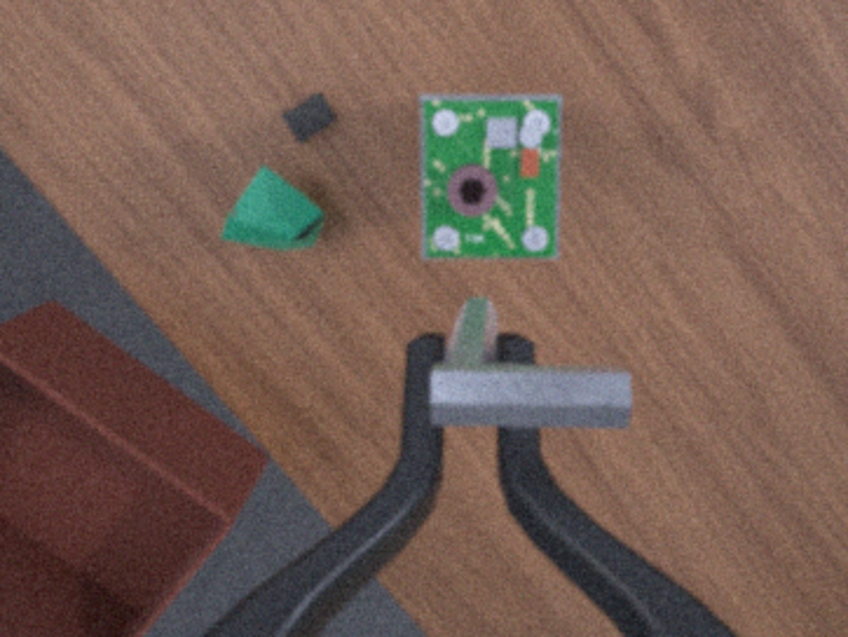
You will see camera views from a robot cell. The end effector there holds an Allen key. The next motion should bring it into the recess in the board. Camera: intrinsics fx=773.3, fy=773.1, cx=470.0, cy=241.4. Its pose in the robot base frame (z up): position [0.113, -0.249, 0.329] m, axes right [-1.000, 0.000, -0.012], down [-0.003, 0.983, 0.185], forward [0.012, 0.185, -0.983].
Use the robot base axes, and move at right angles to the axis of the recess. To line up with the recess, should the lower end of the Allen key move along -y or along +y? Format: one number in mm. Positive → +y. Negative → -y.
-14.9

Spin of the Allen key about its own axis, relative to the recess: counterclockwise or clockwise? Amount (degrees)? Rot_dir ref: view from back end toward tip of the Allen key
0°

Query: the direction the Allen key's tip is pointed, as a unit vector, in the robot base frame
[-0.03, 0.10, -0.99]

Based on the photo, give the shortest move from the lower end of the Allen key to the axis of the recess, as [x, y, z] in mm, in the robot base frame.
[1.7, -14.9, 0.0]

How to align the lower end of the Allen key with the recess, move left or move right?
left

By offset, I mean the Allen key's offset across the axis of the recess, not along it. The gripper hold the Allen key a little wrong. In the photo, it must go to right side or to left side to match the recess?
Left side

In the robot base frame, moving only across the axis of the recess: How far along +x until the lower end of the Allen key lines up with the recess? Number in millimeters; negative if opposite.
1.7

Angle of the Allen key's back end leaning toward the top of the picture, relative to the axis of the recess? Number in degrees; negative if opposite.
6

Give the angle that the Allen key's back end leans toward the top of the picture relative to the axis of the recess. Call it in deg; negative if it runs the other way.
6

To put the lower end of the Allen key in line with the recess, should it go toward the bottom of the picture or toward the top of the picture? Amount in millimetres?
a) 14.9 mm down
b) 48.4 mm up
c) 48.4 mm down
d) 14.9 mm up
d

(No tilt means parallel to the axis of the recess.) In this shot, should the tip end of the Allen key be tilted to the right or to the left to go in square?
It should be tilted to the left.

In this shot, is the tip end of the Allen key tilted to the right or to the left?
It's tilted to the right.
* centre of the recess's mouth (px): [472, 191]
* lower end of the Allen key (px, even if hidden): [478, 314]
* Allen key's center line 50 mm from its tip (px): [465, 390]
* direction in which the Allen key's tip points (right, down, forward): [0.04, -0.08, 1.00]

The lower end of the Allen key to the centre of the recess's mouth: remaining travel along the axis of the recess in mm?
Hard to tell from nearly end-on: about 53 to 73 mm. A look from the side would settle it.
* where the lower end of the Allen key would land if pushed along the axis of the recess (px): [478, 250]
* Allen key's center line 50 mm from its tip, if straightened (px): [476, 434]
